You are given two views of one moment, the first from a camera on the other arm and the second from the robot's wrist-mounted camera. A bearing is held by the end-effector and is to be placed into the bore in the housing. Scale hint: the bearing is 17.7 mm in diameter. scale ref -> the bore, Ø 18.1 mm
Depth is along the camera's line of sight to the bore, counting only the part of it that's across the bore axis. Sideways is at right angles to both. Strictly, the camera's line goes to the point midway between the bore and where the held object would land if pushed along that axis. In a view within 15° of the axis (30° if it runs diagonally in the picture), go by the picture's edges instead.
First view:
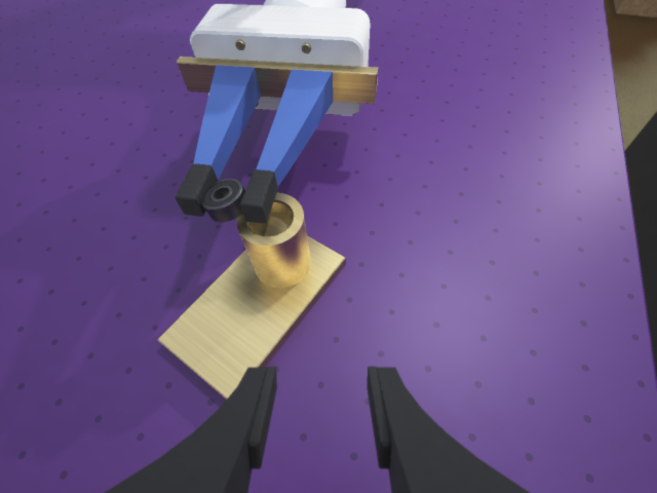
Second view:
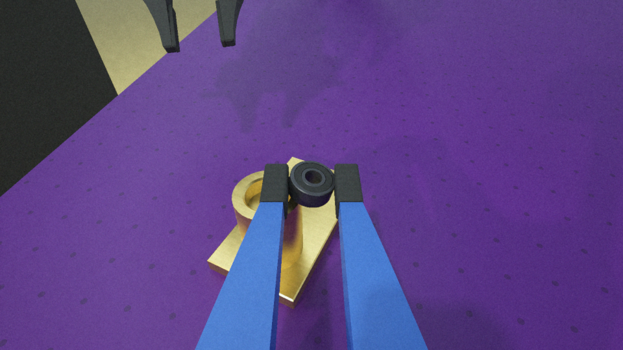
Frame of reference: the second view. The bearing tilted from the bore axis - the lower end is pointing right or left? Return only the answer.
Left
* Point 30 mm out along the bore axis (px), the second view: [258, 132]
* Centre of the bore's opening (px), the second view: [266, 193]
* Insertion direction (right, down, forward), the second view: [0.00, 0.73, 0.69]
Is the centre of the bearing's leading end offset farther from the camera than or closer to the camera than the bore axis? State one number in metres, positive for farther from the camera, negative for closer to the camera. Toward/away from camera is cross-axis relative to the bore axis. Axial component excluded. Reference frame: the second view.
-0.0028
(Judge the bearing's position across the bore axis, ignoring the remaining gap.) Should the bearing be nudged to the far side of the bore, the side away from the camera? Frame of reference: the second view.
Yes
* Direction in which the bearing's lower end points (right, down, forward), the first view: [0.24, 0.62, 0.74]
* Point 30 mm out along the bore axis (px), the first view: [255, 163]
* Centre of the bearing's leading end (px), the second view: [309, 189]
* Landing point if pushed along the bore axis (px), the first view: [231, 211]
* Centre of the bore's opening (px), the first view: [270, 217]
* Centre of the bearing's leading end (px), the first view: [229, 206]
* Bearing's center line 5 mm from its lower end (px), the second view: [312, 181]
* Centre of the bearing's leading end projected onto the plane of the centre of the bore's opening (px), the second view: [309, 195]
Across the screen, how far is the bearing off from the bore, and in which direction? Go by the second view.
16.9 mm to the right
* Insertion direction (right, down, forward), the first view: [0.04, 0.56, 0.83]
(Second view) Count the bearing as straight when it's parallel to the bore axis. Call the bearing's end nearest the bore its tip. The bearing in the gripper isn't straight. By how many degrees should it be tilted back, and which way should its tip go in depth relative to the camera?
5°, tip toward the camera
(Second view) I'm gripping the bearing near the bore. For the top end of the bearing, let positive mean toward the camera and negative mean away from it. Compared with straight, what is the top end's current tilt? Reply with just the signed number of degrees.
5
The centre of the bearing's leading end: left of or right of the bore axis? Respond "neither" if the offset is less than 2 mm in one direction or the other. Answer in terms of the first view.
Left
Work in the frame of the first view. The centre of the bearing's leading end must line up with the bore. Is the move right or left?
Right
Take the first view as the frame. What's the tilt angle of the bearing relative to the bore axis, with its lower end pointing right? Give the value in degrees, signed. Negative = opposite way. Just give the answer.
9
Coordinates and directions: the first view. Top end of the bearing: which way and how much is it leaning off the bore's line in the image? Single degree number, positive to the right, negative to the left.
-9°
